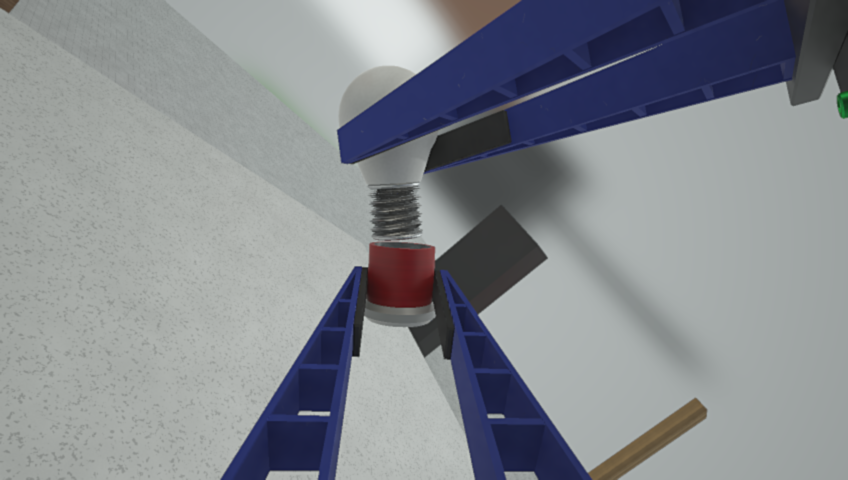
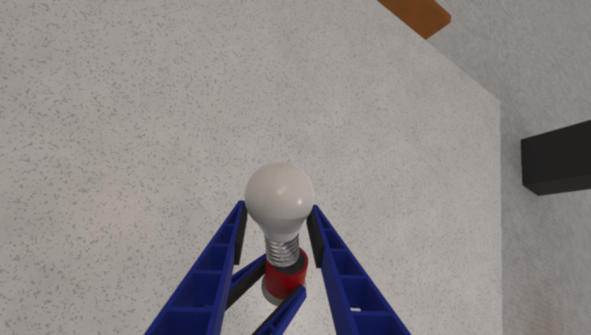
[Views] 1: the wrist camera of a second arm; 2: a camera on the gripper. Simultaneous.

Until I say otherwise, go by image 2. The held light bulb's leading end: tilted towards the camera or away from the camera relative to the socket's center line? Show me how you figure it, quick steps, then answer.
If it were straight, the held light bulb would be seen about 41° from end-on
It's seen about 44° from end-on
Its back end leans 44 - 41 = 3° away from the camera, so its leading end points towards the camera
Answer: Towards

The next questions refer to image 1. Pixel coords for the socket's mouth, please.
(402,245)

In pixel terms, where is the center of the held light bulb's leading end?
(397,236)

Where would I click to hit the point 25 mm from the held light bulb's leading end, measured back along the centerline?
(392,156)

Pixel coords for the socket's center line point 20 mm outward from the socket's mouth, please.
(406,182)

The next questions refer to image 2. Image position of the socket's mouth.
(287,259)

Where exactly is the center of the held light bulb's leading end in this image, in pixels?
(282,254)

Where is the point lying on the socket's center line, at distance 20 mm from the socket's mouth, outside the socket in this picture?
(291,230)

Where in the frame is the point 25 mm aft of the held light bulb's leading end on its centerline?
(280,215)

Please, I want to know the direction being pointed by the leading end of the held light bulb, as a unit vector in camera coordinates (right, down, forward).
[0.02, 0.87, 0.50]

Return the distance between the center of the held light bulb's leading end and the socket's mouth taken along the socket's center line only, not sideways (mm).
2.8

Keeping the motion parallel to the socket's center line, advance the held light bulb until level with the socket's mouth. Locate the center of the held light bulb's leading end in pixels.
(282,258)

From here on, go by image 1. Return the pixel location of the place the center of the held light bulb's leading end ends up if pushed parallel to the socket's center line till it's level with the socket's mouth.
(396,245)
